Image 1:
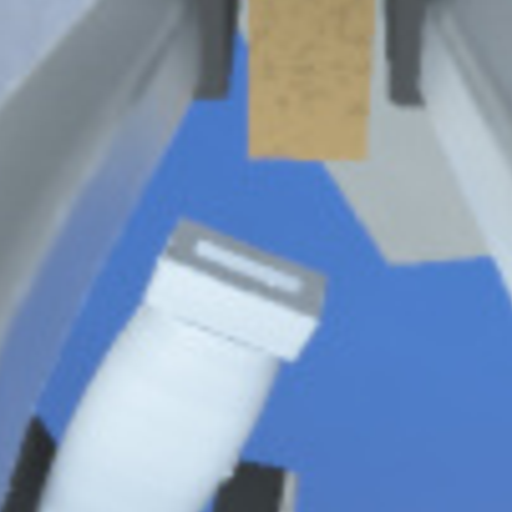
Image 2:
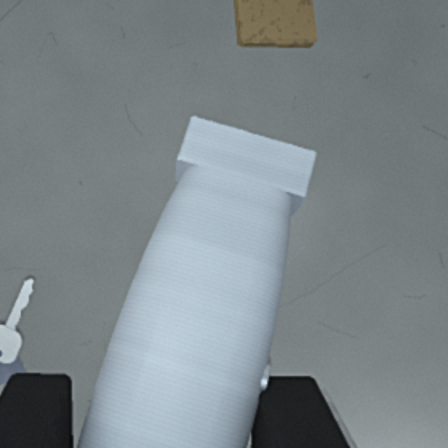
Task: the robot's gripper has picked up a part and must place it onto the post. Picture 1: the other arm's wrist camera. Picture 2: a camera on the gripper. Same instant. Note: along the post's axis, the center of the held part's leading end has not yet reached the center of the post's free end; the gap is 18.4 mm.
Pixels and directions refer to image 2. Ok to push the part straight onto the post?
No. Tilt the part's back end 19.0 degrees right and 9.9 degrees to the far side, pivoting on its leading end. Roll it 6.9 degrees clockwise, as seen from its back end. Move the part 6 mm right and 3 mm to the far side. Then guide it straight on.
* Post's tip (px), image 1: (307, 156)
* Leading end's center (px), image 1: (248, 267)
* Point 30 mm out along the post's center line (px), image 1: (301, 329)
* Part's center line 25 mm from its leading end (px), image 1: (181, 388)
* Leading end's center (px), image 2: (249, 145)
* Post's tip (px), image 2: (277, 45)
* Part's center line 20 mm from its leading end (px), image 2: (216, 257)
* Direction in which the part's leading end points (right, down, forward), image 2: [0.30, -0.91, 0.30]
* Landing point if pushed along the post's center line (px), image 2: (240, 44)
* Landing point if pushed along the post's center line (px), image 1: (249, 156)
